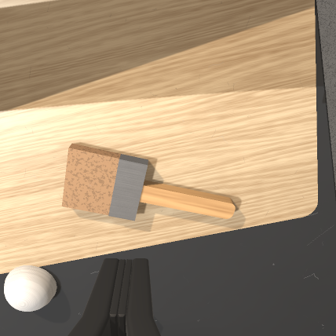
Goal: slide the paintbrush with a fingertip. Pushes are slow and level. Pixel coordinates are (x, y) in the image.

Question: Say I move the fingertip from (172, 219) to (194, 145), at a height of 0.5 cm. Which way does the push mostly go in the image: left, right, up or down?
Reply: up

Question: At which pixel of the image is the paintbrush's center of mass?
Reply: (132, 189)

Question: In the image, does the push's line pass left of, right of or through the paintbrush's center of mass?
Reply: Right of it

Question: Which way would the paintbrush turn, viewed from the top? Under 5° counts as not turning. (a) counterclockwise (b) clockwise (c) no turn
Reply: a
